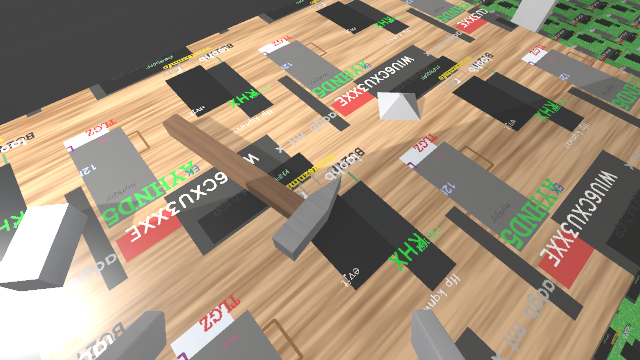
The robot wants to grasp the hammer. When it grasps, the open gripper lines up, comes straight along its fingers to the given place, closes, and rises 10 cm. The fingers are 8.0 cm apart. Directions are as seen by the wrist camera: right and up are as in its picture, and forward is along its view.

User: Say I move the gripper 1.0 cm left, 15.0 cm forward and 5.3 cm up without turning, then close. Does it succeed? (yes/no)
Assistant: no

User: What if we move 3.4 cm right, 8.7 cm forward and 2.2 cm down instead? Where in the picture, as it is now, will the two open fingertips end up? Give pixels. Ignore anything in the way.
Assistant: [294, 292] and [421, 291]

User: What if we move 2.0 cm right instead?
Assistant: [227, 326] and [469, 324]
